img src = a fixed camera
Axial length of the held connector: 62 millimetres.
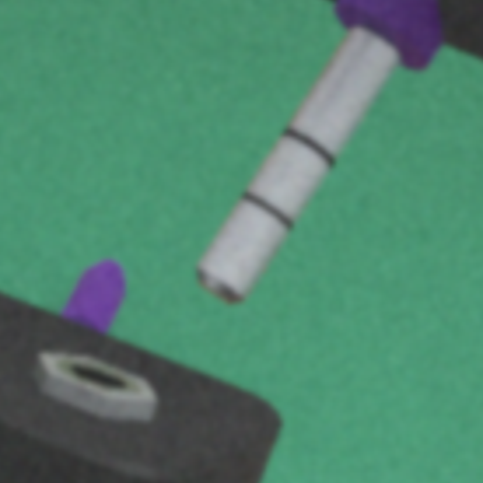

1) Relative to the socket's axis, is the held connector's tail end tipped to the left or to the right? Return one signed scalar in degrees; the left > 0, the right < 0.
-15

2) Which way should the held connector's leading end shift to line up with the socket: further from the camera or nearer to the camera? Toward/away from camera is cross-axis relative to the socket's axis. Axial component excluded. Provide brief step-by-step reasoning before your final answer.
Tip at (214, 292), socket at (97, 377)
Gap along the axis ≈ 11.4 mm
Pushed straight in, it lands at (178, 395)
Its miss has a component of 8.2 px further from the camera
Scale that way ≈ 2.23 px/mm
Offset = 8.2 / 2.23 = 3.7 mm
Answer: nearer

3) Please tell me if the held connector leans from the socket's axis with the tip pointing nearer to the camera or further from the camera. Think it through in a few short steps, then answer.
If it were straight, the held connector would be seen about 79° from end-on
It's seen about 98° from end-on
Its tail end leans 98 - 79 = 19° further from the camera, so its tip points nearer to the camera
Answer: nearer

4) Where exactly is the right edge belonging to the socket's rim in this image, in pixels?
(127, 386)

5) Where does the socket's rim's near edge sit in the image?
(94, 384)

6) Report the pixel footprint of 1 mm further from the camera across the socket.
2.3

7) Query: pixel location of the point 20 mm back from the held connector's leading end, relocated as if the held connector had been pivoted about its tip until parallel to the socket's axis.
(282, 99)

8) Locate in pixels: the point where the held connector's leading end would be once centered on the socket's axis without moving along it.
(132, 272)

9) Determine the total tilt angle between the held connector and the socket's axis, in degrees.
24
